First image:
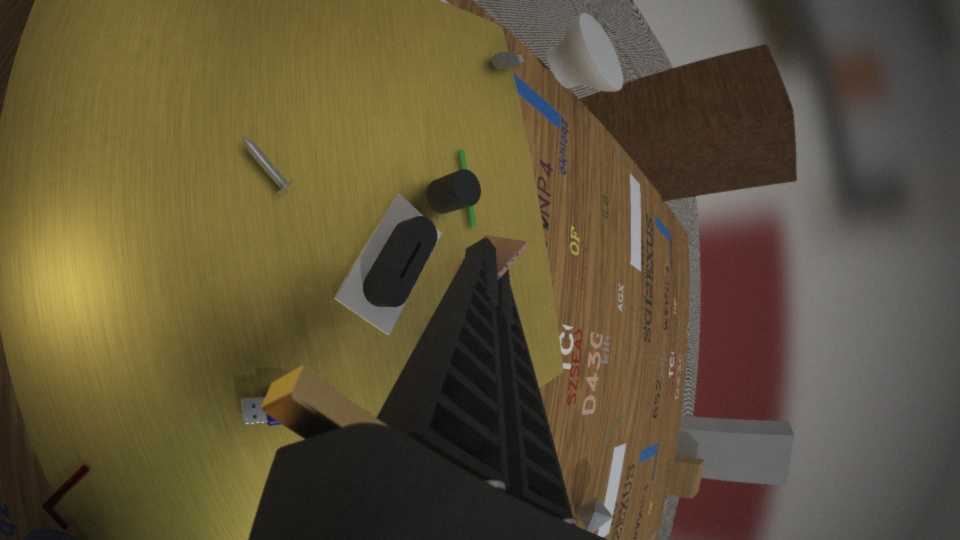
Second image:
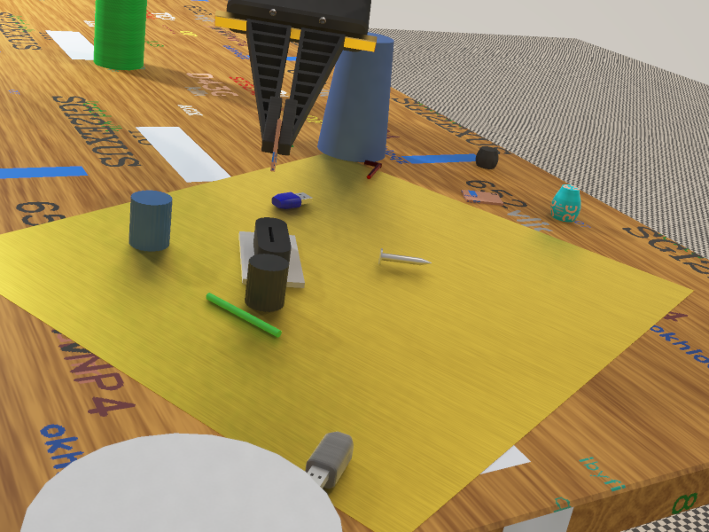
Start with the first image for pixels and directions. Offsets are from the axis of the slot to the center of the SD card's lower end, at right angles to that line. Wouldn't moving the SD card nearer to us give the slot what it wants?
Yes

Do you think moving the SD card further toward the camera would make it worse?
No

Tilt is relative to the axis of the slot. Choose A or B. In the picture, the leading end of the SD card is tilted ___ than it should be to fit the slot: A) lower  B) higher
B

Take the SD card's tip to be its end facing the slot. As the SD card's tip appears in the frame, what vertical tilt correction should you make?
Tip tilted down

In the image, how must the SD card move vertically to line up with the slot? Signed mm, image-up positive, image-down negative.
+2.0 mm

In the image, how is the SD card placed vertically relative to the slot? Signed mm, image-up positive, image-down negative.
-2.0 mm

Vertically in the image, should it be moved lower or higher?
Higher

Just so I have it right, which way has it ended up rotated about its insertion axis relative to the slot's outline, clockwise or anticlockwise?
Clockwise

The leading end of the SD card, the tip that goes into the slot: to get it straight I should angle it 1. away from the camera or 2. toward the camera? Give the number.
2
